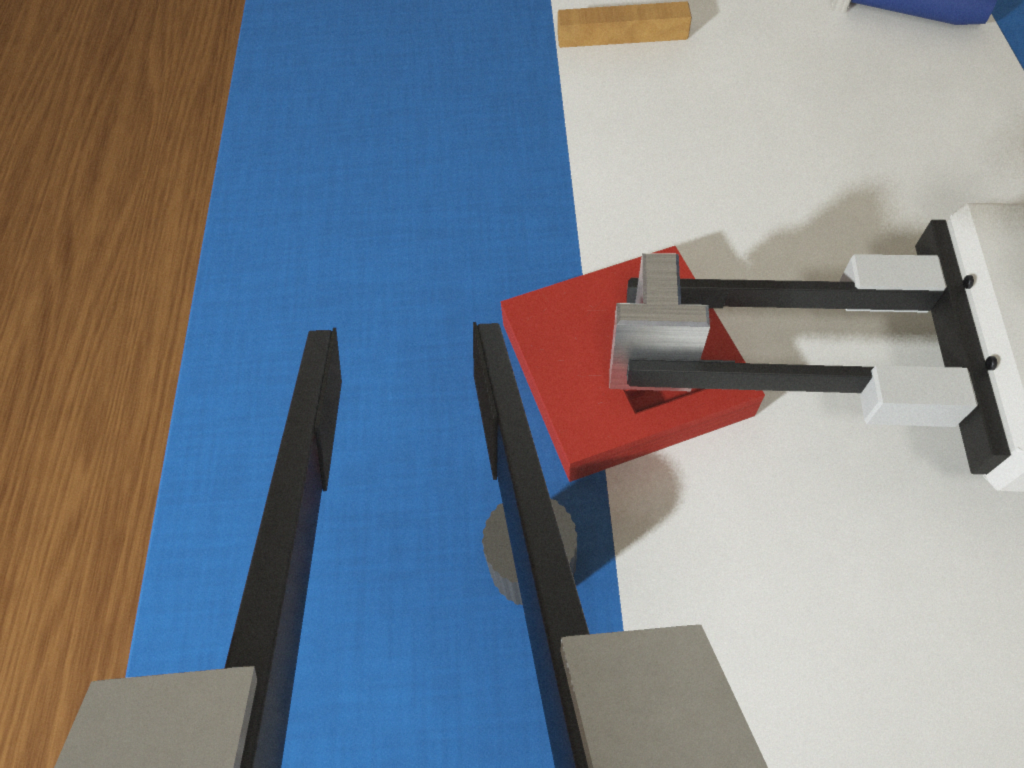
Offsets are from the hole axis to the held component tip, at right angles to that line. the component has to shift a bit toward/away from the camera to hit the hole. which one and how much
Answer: away, 3 mm

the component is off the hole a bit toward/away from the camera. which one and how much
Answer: toward, 3 mm

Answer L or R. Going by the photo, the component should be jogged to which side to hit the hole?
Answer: R

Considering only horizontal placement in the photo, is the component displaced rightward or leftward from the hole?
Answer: It's displaced leftward.

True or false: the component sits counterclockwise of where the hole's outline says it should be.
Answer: False.

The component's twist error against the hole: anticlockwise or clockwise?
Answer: The twist error is clockwise.

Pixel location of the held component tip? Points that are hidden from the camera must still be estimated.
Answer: (648,357)

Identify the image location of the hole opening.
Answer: (656,366)

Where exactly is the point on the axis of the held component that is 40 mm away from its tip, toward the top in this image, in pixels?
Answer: (660,297)

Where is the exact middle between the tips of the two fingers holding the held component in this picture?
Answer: (627,331)

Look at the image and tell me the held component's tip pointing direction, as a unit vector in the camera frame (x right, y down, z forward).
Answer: [0.06, 0.49, 0.87]

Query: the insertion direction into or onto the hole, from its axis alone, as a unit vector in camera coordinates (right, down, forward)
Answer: [0.06, 0.49, 0.87]

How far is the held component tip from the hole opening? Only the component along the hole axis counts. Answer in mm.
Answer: 9 mm

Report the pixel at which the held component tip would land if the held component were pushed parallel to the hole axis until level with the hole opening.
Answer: (646,369)

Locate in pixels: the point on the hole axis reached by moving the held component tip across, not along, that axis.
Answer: (659,353)

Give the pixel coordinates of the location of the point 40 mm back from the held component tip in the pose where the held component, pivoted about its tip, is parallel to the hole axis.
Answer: (660,297)
